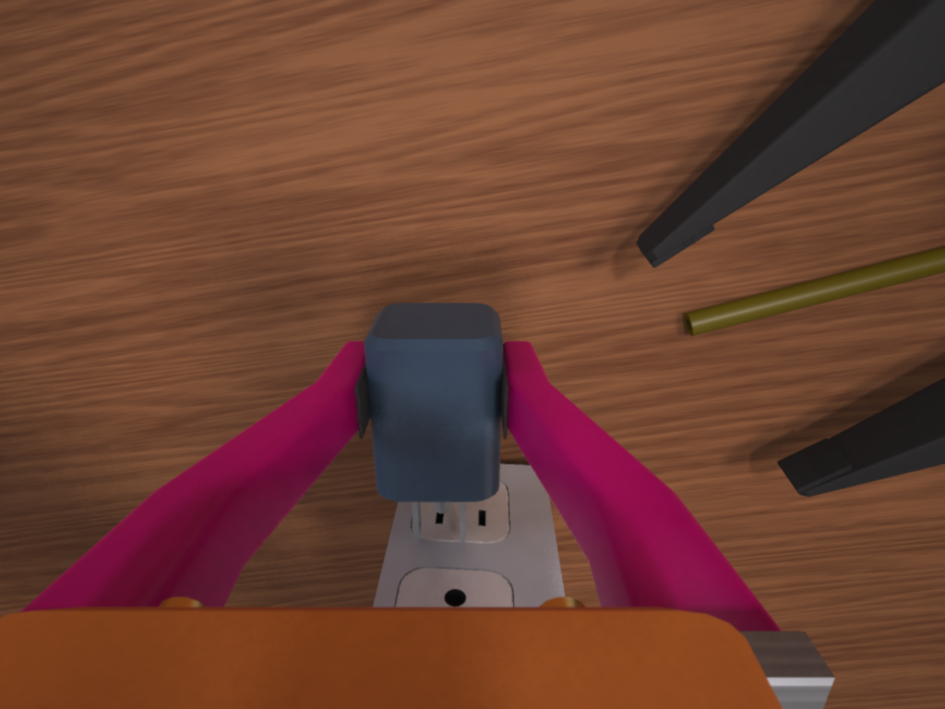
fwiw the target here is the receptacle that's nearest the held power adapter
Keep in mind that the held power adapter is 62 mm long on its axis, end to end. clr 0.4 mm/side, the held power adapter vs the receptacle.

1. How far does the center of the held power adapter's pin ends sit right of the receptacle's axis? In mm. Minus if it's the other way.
-6.0

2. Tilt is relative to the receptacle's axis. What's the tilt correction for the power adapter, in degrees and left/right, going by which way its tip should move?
2° left

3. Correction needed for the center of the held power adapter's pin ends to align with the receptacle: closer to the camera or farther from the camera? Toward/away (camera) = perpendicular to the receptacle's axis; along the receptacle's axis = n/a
Farther

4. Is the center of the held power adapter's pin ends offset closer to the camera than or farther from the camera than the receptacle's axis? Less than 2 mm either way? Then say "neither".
Closer

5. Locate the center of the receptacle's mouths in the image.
(461, 505)

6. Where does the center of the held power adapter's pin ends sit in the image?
(441, 522)

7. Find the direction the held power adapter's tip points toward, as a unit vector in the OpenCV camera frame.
[0.00, 0.92, 0.39]

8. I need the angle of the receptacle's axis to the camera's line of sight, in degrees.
51°

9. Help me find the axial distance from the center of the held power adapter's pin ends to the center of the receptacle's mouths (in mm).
2.2 mm

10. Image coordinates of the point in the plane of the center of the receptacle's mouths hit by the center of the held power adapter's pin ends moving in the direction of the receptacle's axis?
(441, 528)

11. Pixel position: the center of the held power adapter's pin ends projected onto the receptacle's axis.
(462, 499)
